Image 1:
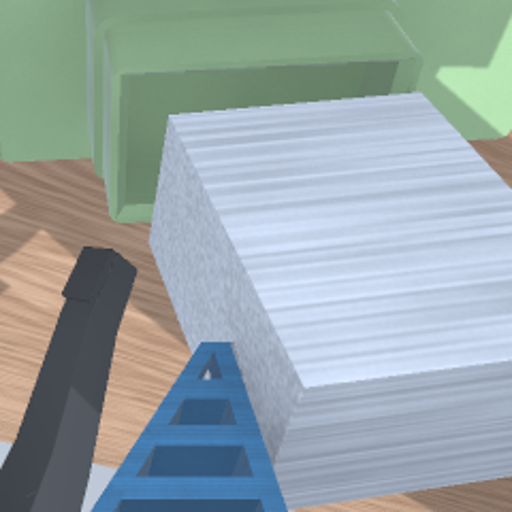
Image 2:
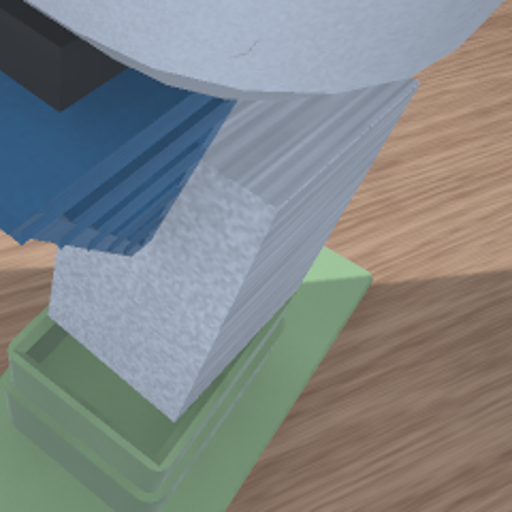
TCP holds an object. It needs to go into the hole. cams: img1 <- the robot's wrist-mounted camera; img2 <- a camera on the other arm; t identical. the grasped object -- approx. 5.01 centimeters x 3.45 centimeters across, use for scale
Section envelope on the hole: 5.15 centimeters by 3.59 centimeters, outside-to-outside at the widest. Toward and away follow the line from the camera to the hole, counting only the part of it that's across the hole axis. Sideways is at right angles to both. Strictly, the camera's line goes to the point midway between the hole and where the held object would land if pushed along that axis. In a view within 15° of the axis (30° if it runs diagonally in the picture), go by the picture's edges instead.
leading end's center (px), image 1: (278, 169)
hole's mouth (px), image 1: (254, 144)
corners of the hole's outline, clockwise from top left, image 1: (130, 81), (403, 67), (364, 200), (125, 211)
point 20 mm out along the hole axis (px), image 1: (281, 216)
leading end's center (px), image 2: (180, 301)
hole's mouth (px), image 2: (158, 317)
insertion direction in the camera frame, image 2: [-0.06, 0.59, 0.81]
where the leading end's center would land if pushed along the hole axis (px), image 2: (176, 313)
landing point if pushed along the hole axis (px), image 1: (271, 153)
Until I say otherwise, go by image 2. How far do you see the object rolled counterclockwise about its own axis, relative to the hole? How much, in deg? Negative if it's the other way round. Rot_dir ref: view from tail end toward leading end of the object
-4
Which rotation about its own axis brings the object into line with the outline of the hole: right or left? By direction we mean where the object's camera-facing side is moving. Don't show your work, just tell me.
right
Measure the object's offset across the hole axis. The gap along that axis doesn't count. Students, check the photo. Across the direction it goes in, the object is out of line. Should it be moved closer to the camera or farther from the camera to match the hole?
Closer
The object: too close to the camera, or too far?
Too far
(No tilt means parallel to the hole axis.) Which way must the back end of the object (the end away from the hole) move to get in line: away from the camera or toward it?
Toward it
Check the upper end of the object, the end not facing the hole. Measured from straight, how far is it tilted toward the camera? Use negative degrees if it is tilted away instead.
-8°
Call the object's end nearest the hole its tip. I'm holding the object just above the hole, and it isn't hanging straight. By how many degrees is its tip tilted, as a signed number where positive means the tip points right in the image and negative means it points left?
-3°
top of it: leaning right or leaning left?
right
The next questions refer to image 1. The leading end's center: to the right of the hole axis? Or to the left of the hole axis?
right
